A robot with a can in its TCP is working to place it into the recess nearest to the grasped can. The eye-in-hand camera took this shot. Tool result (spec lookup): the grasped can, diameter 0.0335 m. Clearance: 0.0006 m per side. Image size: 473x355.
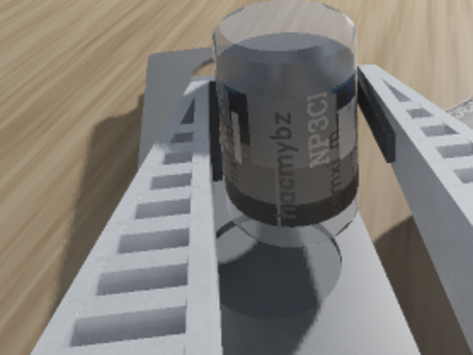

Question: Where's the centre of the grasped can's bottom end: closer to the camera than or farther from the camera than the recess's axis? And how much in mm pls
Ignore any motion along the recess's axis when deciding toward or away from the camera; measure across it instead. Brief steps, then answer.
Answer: Lower end at (292, 204), recess at (271, 258)
Gap along the axis ≈ 9.4 mm
Pushed straight in, it lands at (294, 233)
Its miss has a component of 23.2 px farther from the camera
Scale that way ≈ 2.97 px/mm
Offset = 23.2 / 2.97 = 7.8 mm
Answer: Farther, 7.8 mm

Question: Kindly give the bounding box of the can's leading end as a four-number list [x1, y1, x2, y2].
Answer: [235, 167, 350, 247]

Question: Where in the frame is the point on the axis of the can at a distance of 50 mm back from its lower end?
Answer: (283, 24)

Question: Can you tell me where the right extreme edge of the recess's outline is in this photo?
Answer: (341, 255)

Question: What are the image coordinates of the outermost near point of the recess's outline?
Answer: (273, 319)

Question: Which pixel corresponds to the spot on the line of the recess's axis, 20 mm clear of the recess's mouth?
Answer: (266, 190)
